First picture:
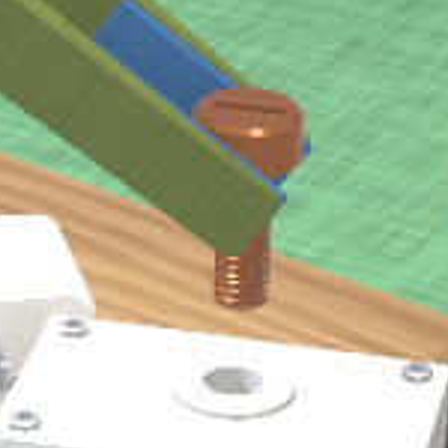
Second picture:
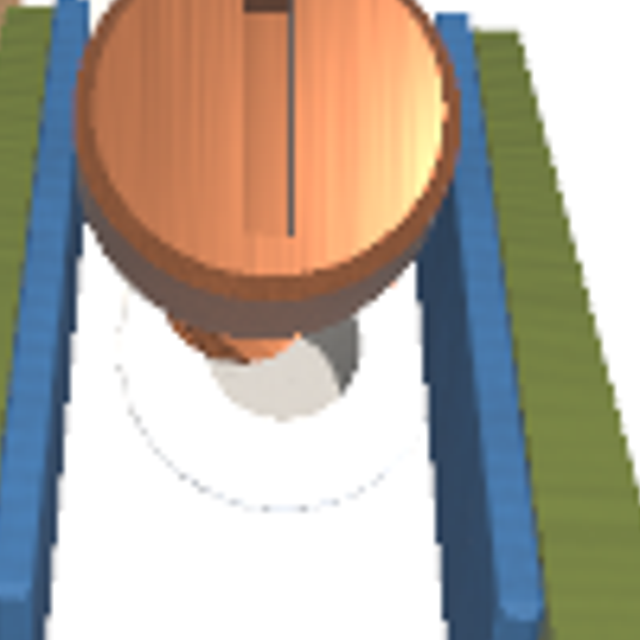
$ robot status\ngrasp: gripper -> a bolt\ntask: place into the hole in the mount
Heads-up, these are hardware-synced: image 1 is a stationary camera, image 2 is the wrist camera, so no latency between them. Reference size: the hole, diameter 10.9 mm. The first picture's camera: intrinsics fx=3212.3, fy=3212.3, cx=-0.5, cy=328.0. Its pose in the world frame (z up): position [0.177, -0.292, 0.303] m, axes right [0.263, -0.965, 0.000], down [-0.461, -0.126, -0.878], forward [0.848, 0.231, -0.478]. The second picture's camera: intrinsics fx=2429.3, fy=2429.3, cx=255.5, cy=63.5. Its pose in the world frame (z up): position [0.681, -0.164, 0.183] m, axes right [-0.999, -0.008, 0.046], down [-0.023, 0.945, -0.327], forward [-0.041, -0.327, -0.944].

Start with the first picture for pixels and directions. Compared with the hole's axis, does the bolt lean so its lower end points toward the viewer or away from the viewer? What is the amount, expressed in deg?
0.0°
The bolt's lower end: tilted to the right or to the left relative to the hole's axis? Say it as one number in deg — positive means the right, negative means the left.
0.0
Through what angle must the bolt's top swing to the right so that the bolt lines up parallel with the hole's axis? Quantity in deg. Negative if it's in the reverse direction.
0.0
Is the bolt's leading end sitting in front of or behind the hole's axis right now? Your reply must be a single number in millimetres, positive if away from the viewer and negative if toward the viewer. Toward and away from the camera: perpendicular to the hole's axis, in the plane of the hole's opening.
4
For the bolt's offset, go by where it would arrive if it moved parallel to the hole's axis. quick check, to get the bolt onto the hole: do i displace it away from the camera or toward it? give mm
toward the camera, 4 mm
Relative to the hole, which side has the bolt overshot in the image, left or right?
Right
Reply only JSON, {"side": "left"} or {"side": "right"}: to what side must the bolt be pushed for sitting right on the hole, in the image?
{"side": "left"}
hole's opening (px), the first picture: (233, 380)
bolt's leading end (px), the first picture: (240, 298)
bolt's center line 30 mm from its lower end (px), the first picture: (246, 145)
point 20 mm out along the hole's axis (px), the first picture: (237, 282)
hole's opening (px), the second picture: (282, 342)
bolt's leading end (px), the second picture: (238, 289)
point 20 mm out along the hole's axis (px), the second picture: (301, 271)
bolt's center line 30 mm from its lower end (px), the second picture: (261, 149)
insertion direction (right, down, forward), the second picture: [-0.05, 0.33, 0.94]
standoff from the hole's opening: 15 mm
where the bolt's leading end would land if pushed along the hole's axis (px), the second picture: (230, 341)
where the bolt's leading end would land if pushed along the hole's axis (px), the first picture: (237, 371)
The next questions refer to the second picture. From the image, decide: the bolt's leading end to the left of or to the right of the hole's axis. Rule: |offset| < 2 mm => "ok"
left
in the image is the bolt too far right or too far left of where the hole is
too far left
